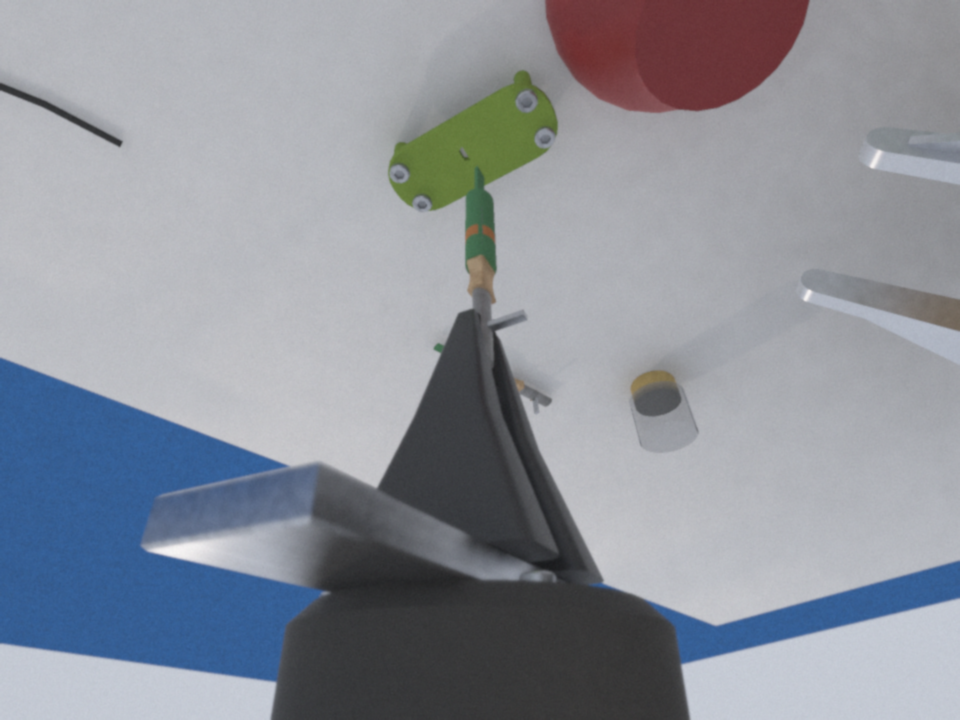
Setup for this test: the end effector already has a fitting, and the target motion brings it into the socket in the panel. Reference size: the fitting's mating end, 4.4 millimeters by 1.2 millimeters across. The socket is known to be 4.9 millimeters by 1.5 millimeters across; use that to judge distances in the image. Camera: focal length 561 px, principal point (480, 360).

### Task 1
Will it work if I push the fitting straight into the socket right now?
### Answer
Not yet. Swing the fitting's rear end 4.4° toward the camera, pivoting on its leading end. Move the fitting 4.1 mm left and 0.6 mm toward the camera. Then push it straight in.
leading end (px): (478, 171)
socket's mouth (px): (464, 154)
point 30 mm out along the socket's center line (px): (466, 212)
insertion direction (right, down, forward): [-0.04, -0.75, 0.66]
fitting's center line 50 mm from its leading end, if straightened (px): (486, 286)
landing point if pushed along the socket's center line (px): (477, 155)
